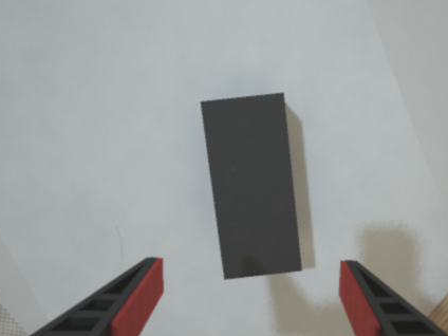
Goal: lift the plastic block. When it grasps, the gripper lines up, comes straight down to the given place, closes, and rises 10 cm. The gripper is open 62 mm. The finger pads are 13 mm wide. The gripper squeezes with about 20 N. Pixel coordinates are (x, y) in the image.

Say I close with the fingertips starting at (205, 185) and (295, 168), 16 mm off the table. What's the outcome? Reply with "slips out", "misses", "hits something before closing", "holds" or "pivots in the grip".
holds
